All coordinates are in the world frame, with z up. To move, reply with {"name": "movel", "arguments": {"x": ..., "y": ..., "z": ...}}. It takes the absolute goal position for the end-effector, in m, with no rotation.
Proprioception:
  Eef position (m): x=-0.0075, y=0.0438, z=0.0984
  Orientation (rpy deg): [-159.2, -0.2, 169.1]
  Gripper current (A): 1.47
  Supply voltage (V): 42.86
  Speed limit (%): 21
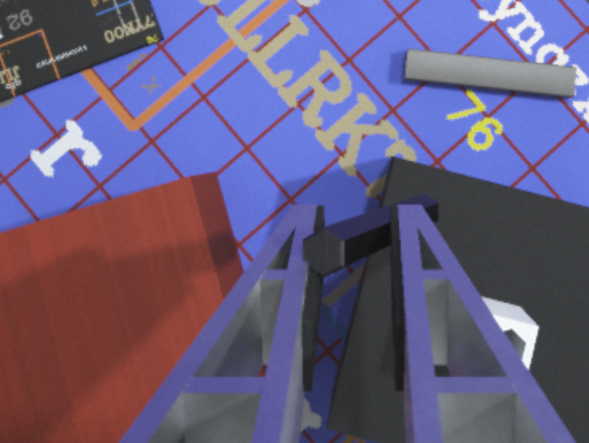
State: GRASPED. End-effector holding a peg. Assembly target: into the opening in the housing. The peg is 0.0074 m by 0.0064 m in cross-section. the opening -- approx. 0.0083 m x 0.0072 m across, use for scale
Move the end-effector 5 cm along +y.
{"name": "movel", "arguments": {"x": -0.0075, "y": 0.0938, "z": 0.0984}}
